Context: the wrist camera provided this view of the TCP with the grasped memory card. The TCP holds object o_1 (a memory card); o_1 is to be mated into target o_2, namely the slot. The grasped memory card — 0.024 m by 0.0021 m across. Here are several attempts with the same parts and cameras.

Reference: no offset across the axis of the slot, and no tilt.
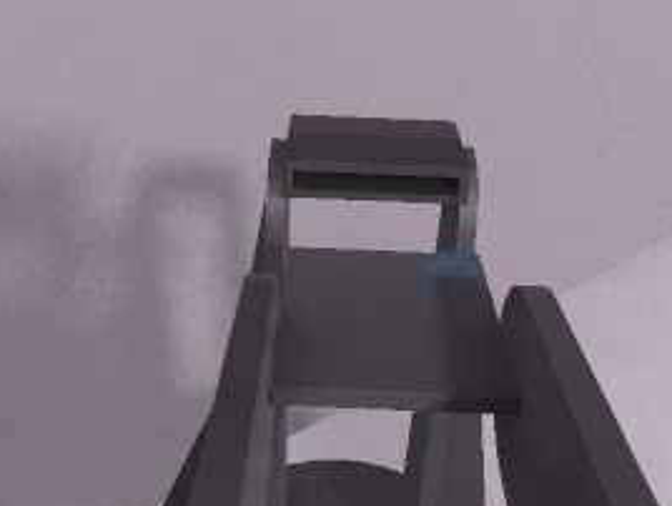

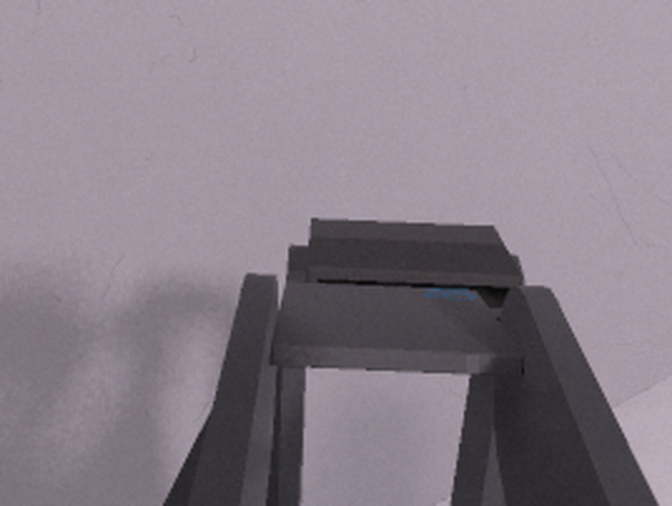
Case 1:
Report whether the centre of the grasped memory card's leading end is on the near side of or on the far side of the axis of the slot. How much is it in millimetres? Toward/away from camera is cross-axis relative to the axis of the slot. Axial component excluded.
1.7 mm to the near side
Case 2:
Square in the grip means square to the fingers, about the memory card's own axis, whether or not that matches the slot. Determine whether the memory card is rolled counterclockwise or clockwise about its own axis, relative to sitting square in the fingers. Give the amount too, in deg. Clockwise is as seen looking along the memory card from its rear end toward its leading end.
0 deg
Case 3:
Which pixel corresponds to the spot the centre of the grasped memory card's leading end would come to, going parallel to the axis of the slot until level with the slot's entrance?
(379, 286)

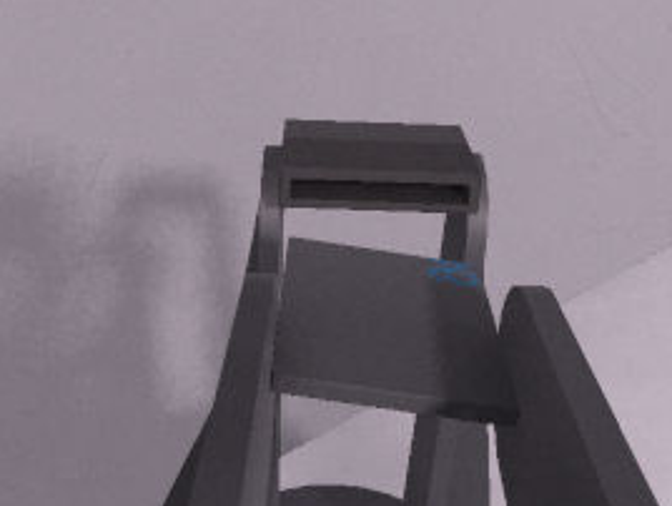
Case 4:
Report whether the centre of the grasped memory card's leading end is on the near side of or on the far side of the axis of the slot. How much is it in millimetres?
3.1 mm to the far side
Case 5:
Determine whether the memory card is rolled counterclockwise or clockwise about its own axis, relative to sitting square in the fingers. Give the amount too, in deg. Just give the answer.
7 deg clockwise
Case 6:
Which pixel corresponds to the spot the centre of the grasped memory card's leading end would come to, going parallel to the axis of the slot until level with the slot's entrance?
(376, 213)

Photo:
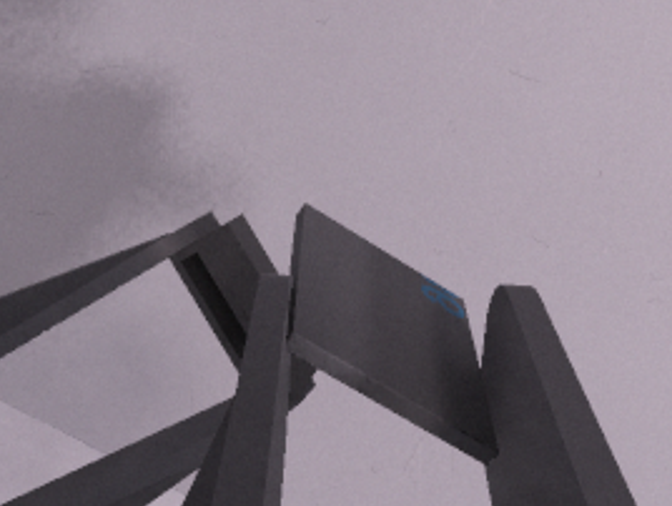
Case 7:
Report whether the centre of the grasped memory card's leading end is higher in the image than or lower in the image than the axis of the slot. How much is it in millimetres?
14.6 mm higher
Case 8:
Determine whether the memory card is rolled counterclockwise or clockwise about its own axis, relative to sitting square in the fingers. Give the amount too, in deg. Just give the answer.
31 deg clockwise
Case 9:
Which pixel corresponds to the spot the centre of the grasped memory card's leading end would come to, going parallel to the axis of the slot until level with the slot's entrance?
(394, 236)

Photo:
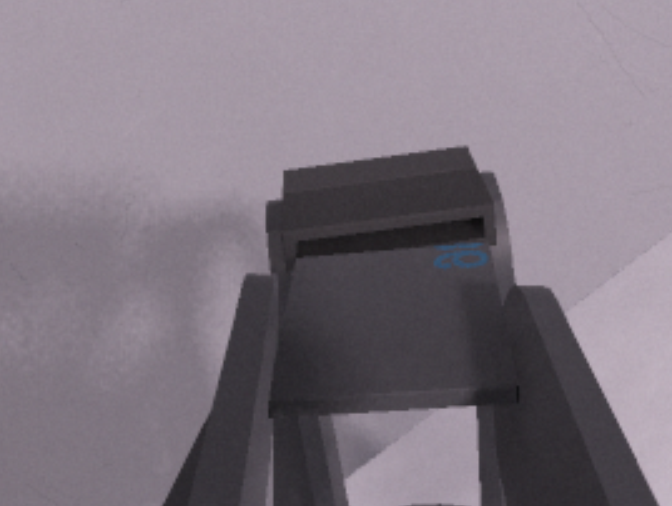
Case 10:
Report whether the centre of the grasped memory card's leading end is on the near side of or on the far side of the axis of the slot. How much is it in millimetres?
0.0 mm
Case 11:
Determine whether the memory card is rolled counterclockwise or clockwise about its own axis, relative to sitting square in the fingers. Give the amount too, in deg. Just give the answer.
9 deg counterclockwise
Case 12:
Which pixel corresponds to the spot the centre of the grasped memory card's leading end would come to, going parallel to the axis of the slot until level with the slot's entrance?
(389, 239)

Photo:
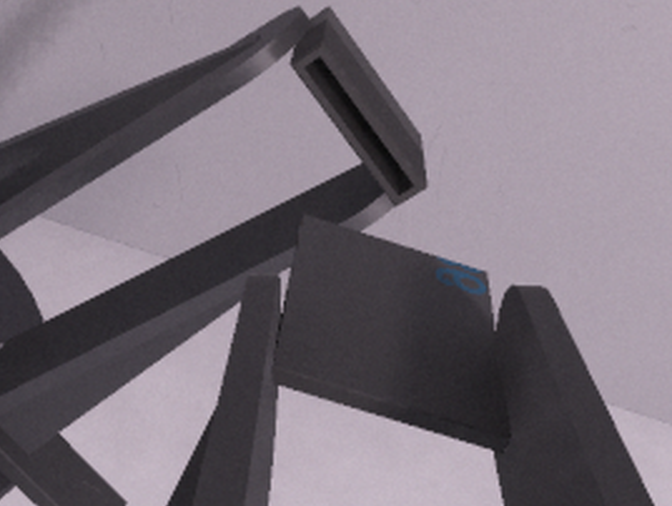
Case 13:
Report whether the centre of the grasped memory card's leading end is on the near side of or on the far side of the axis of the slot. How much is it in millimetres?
5.5 mm to the far side
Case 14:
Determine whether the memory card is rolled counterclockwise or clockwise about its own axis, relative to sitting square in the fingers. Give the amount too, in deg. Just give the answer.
15 deg clockwise
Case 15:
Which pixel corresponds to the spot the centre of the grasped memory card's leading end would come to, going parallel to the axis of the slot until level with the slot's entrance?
(389, 162)

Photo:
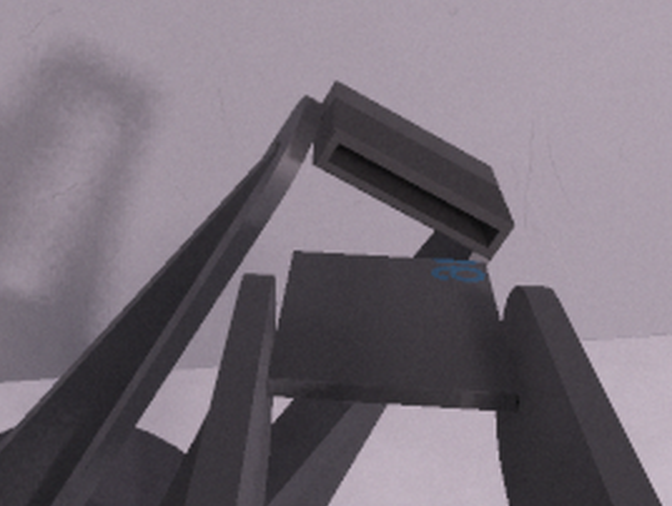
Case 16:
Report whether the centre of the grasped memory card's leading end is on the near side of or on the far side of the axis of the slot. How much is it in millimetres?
4.7 mm to the far side
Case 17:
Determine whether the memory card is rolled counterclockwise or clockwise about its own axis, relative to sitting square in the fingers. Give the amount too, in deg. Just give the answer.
0 deg
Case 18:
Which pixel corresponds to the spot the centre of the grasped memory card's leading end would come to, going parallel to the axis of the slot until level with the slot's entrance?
(385, 233)

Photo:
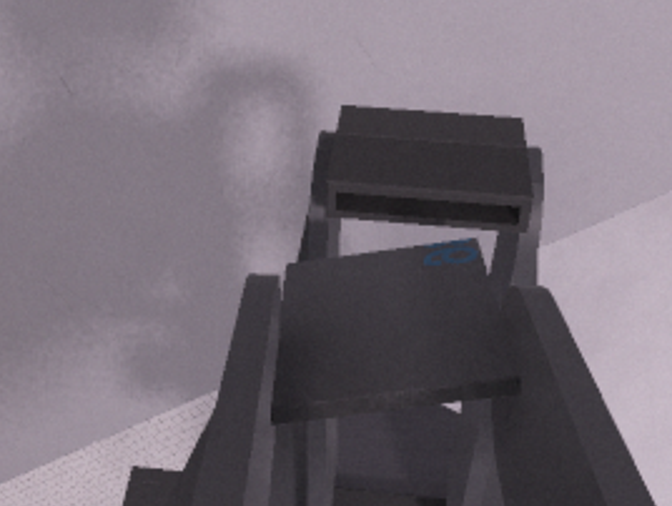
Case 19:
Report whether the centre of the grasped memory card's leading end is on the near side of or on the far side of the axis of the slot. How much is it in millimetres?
0.4 mm to the near side
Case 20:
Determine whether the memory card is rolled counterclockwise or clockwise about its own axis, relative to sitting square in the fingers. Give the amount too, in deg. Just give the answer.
12 deg counterclockwise
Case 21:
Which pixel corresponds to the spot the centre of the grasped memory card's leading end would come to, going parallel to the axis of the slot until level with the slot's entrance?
(387, 203)
